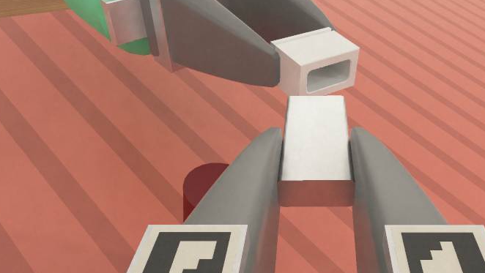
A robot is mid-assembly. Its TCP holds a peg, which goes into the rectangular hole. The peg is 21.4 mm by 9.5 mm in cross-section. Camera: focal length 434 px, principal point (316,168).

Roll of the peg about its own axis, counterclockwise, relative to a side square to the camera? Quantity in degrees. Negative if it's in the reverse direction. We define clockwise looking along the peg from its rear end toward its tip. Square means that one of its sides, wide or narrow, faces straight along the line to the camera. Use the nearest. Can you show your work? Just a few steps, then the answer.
Across its tip, its midline runs from (287,107) to (344,107)
Square to the camera, that would run from (287,107) to (344,107)
So it's rolled about 0°
Answer: 0
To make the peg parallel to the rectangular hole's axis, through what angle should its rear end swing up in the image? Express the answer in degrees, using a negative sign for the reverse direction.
19
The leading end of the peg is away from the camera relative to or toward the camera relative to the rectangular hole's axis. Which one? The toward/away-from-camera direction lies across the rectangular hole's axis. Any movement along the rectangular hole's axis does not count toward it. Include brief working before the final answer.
Tip at (316,107), rectangular hole at (329,76)
Gap along the axis ≈ 16.4 mm
Pushed straight in, it lands at (292,86)
Its miss has a component of 22.6 px toward the camera
Scale that way ≈ 1.69 px/mm
Offset = 22.6 / 1.69 = 13.4 mm
Answer: Toward
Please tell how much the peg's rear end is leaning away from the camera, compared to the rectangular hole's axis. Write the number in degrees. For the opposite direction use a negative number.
-32
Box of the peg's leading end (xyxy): [287, 95, 345, 118]
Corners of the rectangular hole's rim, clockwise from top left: (308,72), (351,59), (348,80), (306,94)
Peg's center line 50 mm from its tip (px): (316,190)
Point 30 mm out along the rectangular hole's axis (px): (376,113)
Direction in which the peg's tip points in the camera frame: [0.00, -0.58, 0.81]
